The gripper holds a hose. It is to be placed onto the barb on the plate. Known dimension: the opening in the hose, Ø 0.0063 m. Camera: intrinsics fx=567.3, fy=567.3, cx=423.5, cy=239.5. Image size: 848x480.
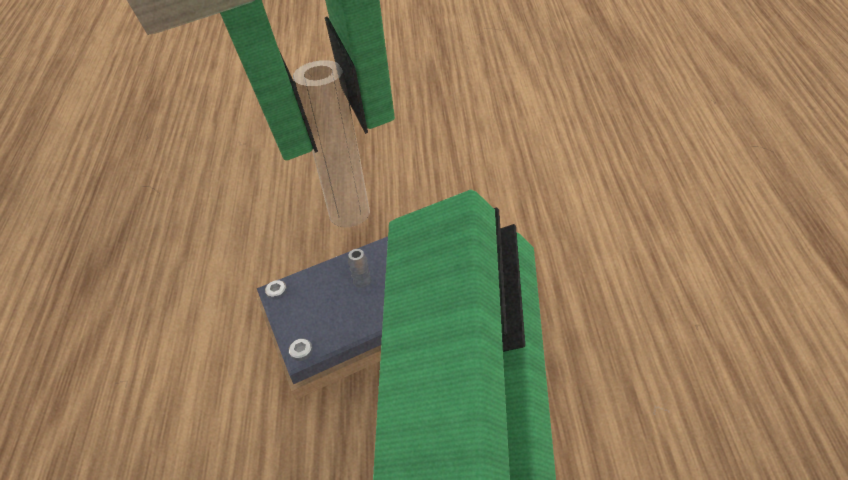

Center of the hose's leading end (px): (349, 214)
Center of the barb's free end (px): (356, 254)
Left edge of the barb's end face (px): (348, 256)
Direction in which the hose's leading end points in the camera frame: [0.07, 0.70, 0.71]
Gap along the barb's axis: 20 mm
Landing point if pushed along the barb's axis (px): (360, 262)

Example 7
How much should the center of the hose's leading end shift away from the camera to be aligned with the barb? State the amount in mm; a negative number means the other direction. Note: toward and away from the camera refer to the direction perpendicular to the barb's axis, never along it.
4

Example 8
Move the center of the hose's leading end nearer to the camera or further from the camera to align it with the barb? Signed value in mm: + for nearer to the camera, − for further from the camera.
-4

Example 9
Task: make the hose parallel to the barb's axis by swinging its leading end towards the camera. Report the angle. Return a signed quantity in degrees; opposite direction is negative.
0
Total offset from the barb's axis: 4 mm
